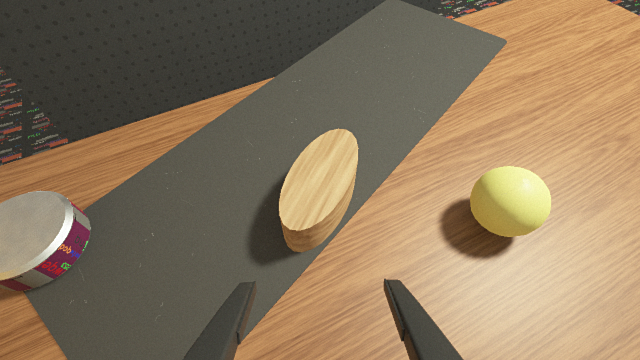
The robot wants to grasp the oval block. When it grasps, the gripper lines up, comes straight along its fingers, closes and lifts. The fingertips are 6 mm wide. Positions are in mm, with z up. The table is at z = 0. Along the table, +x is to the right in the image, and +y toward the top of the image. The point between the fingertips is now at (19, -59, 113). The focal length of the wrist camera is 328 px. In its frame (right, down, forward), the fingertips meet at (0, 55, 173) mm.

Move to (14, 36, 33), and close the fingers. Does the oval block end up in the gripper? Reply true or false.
true

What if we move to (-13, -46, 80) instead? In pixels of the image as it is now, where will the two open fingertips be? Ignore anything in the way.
(216, 280) and (322, 278)

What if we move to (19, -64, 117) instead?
(253, 293) and (385, 290)
